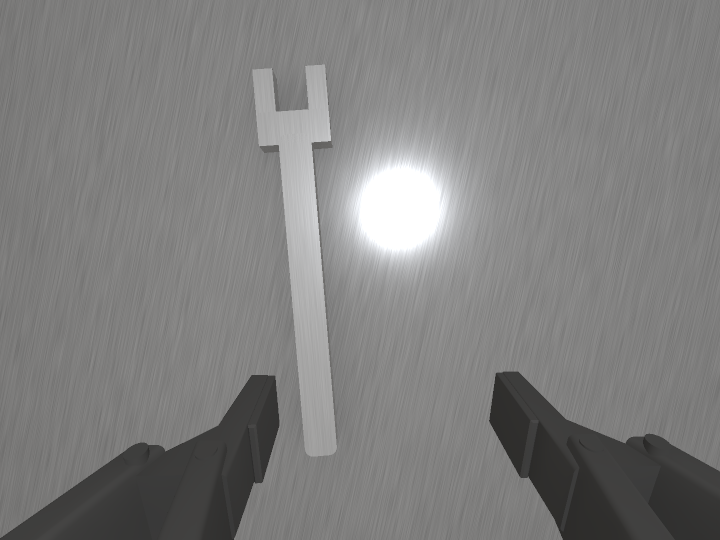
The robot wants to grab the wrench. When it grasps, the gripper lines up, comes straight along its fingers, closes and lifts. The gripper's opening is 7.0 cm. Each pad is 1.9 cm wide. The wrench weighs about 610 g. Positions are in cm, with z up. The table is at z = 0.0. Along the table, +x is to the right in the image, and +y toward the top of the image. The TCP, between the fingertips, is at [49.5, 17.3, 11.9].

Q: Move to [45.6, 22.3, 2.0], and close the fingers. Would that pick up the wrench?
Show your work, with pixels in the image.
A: Open fingertips: [252, 253] and [363, 253]
Their height above the table: 2.0 cm
Way in: clear.
Between the pads: nothing. They close 0.6 cm short of it.
Answer: No.
